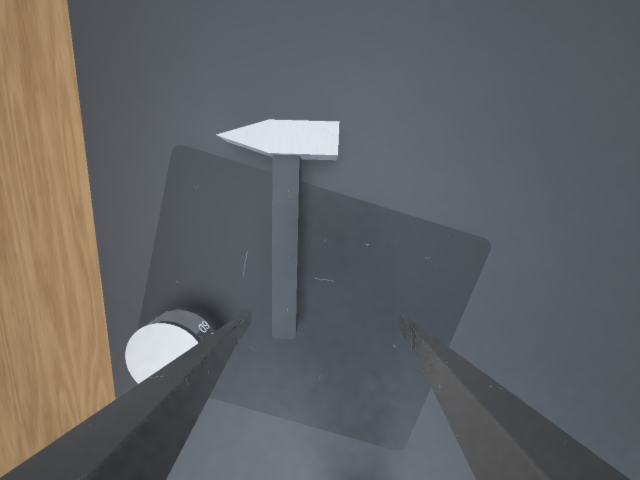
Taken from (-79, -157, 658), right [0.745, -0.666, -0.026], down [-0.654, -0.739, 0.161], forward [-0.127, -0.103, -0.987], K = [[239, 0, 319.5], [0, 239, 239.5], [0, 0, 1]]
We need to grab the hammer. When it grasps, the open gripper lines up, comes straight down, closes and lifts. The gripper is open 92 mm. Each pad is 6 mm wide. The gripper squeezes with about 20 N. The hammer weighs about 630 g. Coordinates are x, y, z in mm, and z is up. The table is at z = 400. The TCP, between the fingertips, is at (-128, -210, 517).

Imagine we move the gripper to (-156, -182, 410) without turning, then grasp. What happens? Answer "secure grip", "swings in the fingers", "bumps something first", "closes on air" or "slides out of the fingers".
swings in the fingers

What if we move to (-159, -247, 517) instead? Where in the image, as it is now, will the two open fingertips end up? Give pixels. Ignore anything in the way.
(256, 383) and (395, 387)

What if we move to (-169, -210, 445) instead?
(244, 307) and (341, 309)

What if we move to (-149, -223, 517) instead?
(241, 350) and (384, 354)

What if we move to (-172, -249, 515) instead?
(246, 394) and (382, 399)

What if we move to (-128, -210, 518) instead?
(251, 317) and (398, 320)

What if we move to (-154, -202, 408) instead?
(259, 278) and (344, 280)

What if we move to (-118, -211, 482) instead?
(274, 288) and (394, 290)

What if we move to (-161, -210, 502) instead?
(225, 334) and (354, 338)
